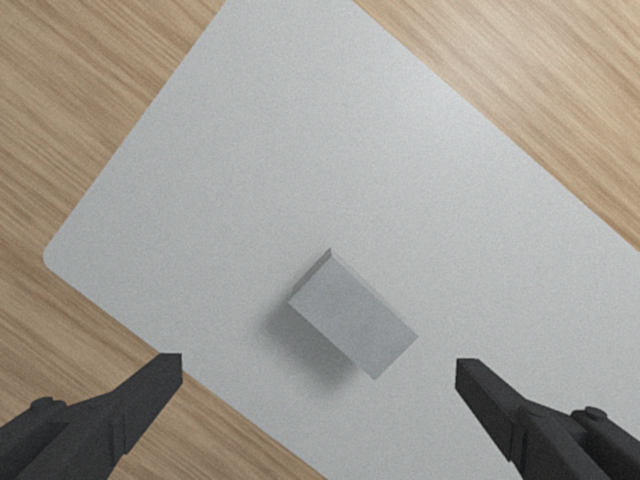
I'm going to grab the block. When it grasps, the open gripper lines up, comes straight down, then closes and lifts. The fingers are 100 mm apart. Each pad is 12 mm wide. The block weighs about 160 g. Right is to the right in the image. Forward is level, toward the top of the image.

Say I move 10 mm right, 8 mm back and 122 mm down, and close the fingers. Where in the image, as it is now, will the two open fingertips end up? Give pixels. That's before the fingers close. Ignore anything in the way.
(265, 297) and (400, 299)

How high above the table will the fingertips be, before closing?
31 mm

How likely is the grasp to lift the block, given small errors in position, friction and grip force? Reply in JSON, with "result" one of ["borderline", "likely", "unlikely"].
{"result": "likely"}

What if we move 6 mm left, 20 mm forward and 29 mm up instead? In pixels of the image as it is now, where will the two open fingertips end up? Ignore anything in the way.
(113, 348) and (479, 355)

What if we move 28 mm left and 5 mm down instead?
(113, 362) and (375, 366)

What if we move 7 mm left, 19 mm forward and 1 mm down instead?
(161, 316) and (437, 321)

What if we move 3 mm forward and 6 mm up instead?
(174, 369) and (462, 374)
